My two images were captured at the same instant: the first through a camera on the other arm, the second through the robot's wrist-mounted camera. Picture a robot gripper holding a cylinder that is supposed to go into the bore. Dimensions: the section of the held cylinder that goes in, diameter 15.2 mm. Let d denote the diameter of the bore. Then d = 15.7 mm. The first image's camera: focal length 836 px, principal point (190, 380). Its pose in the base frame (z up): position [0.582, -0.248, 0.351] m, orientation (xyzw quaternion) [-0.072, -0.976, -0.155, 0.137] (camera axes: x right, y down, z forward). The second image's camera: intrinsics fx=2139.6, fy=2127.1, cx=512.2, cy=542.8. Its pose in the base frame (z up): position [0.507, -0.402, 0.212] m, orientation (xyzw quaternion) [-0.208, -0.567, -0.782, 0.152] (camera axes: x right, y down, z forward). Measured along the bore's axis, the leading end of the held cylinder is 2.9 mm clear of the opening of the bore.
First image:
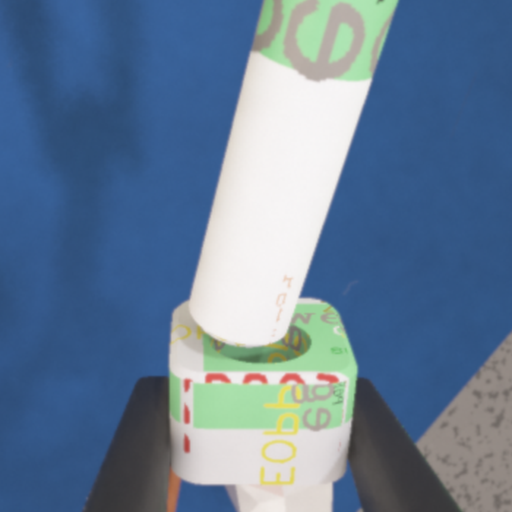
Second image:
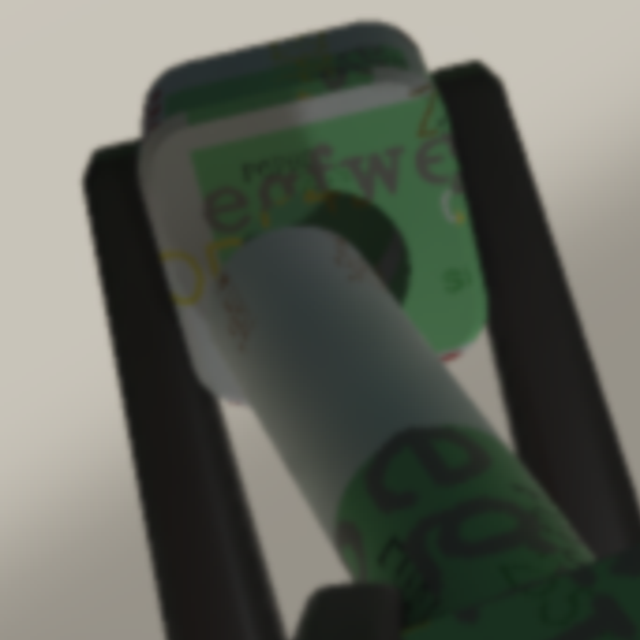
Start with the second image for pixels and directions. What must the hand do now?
Swing the cylinder's tail end 13° to the left and 6° toward the viewer, pivoting on its tip. Shift the cylinder 3.7 mm to the right and 0.9 mm toward the viewer. Then slide it straight in.
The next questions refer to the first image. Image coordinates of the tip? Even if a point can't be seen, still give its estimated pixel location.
(236, 323)
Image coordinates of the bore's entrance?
(260, 339)
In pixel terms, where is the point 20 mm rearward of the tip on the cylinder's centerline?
(270, 203)
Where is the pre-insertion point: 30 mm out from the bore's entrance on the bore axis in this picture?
(269, 141)
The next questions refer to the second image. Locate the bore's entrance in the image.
(324, 272)
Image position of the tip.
(285, 298)
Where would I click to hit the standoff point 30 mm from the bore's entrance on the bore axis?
(346, 402)
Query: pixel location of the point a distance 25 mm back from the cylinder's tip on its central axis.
(371, 425)
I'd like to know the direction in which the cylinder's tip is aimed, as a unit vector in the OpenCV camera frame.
[-0.36, -0.50, 0.79]
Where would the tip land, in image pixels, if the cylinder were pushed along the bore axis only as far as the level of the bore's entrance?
(284, 287)
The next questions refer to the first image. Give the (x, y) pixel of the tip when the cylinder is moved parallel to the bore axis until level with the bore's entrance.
(235, 341)
